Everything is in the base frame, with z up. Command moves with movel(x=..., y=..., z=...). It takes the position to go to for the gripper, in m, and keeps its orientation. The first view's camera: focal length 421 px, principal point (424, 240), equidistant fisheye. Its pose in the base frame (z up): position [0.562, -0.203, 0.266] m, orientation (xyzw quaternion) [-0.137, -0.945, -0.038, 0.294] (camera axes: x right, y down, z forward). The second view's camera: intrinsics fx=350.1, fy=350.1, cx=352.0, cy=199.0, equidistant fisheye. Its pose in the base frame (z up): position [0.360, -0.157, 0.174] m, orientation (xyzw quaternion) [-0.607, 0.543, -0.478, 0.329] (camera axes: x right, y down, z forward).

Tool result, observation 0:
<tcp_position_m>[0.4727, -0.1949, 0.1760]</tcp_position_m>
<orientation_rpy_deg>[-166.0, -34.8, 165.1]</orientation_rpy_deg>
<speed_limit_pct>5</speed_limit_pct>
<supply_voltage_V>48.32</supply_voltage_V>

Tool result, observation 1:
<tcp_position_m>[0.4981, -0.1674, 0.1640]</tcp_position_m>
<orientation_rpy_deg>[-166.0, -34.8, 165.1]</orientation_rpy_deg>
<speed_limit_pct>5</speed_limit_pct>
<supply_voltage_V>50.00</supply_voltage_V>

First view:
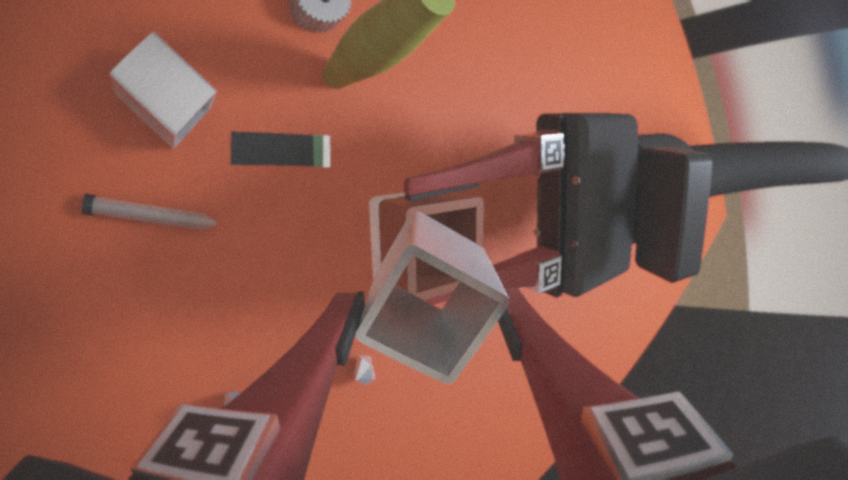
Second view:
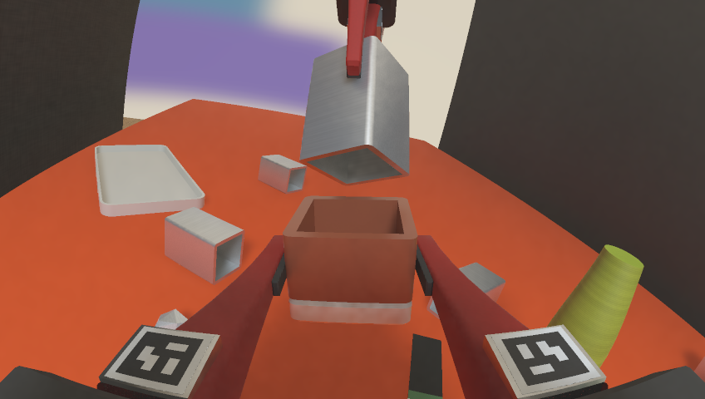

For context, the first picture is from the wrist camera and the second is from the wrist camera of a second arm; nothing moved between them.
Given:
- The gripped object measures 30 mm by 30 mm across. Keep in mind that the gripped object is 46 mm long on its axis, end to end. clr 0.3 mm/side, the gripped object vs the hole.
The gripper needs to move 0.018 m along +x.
movel(x=0.5161, y=-0.1674, z=0.1640)

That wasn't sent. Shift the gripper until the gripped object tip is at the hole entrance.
movel(x=0.4807, y=-0.1680, z=0.1533)

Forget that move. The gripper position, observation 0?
[0.4727, -0.1949, 0.1760]
